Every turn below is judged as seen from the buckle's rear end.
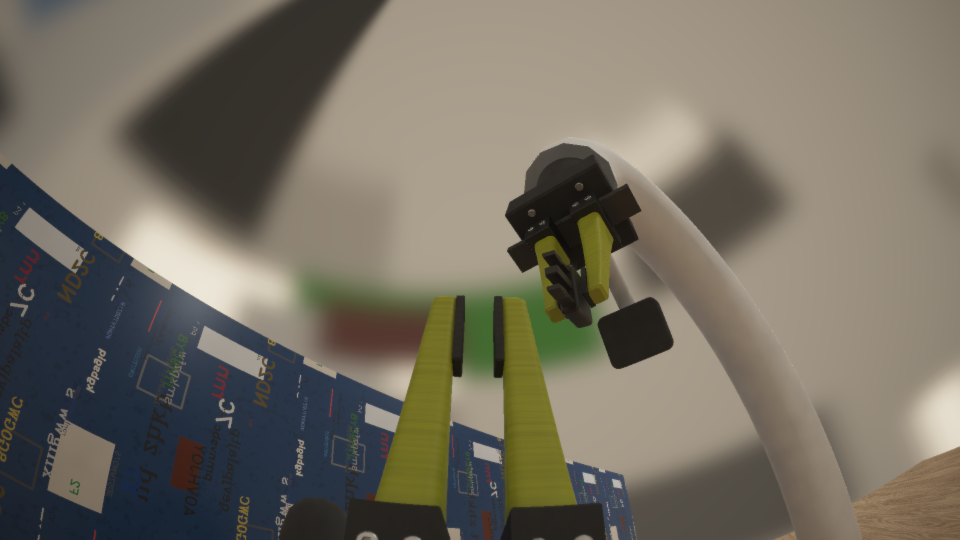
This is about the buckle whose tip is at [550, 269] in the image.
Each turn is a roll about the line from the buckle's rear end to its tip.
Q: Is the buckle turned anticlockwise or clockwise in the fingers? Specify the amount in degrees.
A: 8 degrees anticlockwise
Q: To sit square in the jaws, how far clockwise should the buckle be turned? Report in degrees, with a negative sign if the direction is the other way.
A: +8
